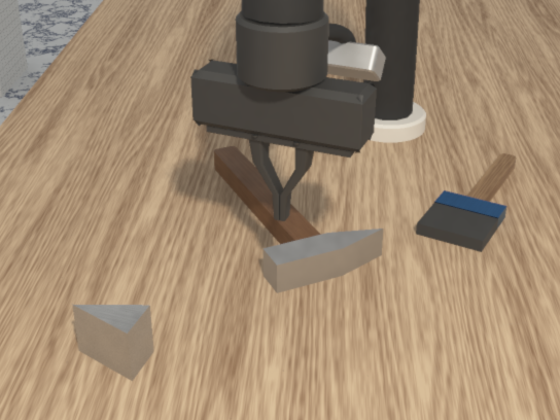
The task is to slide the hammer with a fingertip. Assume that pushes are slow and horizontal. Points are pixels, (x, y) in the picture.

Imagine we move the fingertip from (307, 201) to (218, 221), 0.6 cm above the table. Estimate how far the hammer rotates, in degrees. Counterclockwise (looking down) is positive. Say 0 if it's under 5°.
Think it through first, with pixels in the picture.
In the picture, it goes mostly left.
The center of mass is at (309, 251). Projected to the push's height, it's at (309, 258).
The push's line passes above the center of mass.
Pushing left, above the center of mass, turns it counterclockwise.
Answer: 35
